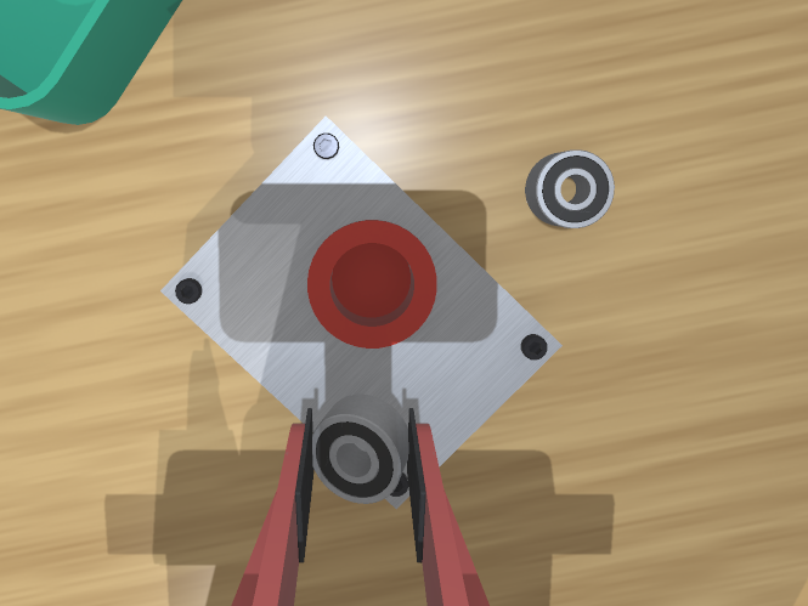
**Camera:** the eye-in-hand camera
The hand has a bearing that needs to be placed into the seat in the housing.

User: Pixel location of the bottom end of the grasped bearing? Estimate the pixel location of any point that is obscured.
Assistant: [367, 436]
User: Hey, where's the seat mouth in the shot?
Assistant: [372, 285]
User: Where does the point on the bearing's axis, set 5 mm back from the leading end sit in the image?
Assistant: [360, 448]
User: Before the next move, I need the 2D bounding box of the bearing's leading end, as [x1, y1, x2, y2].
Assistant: [325, 394, 410, 477]
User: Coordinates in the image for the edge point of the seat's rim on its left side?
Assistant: [329, 287]
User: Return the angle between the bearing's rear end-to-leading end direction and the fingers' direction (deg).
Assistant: 21
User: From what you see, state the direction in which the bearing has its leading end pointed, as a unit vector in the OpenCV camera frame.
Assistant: [0.32, -0.17, 0.93]
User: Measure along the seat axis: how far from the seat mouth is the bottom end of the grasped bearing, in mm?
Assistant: Unclear when looking along the axis: about 3 to 17 mm. A look from the side would help.
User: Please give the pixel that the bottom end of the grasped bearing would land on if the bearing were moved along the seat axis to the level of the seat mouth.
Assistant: [366, 410]
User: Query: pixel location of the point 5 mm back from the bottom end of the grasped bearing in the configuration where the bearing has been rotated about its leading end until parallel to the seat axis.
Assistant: [367, 446]
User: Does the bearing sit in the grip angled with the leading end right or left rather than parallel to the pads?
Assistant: Right
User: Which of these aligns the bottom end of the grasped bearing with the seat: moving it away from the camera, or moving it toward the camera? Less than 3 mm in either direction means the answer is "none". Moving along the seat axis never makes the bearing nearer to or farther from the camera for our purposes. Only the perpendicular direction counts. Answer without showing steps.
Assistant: Toward
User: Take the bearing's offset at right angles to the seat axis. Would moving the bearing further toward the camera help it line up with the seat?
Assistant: Yes
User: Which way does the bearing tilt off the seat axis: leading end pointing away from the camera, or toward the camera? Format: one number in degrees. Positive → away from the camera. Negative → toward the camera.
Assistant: -5
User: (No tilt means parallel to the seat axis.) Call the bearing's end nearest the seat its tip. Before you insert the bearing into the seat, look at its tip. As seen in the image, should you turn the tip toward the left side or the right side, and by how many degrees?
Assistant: The left side, 19 degrees
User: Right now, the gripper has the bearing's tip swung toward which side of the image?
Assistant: Right
